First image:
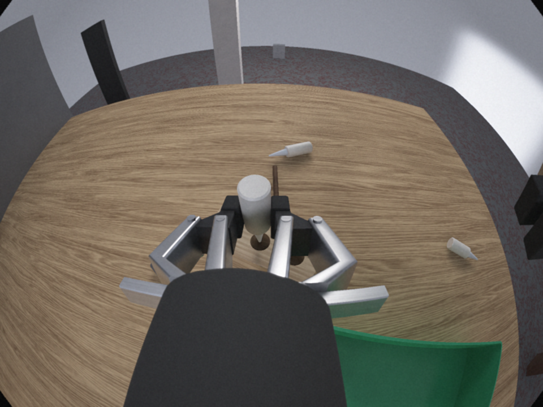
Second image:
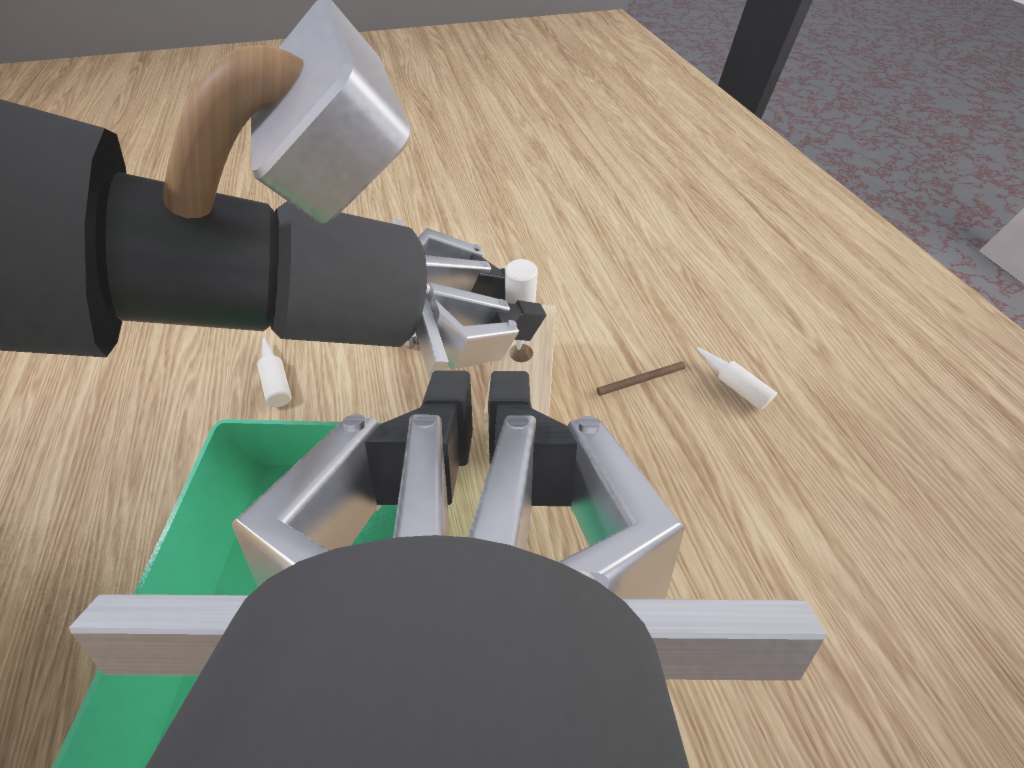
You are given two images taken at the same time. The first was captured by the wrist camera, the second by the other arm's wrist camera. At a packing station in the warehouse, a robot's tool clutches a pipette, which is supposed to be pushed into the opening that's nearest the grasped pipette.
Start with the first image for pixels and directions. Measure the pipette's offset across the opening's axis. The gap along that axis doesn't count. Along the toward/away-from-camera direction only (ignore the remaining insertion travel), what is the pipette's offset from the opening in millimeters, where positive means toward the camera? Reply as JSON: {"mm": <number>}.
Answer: {"mm": 1.7}

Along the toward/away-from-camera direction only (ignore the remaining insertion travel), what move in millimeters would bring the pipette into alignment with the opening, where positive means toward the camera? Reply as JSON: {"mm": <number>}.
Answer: {"mm": -1.7}

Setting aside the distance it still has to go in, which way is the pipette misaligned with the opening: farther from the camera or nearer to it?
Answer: Nearer
